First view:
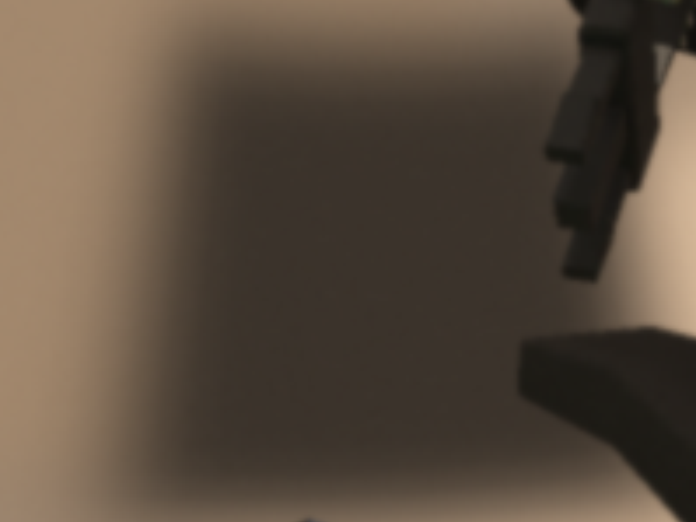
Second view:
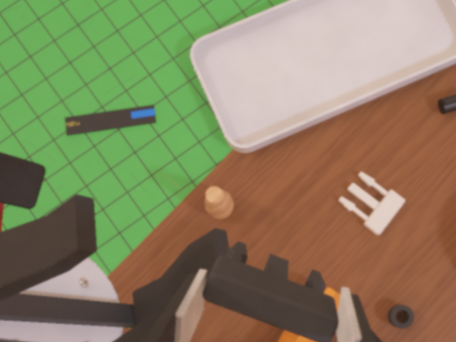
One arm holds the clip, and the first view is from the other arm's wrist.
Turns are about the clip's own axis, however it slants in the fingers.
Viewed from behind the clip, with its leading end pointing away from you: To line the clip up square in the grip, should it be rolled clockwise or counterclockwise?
Counterclockwise

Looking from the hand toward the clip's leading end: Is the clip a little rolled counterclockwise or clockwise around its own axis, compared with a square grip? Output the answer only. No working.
Clockwise

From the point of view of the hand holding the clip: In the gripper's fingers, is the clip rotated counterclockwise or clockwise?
Clockwise

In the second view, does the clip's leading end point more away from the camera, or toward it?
Away

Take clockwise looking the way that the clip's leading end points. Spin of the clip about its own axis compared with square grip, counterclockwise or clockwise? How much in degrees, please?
Clockwise, 14 degrees
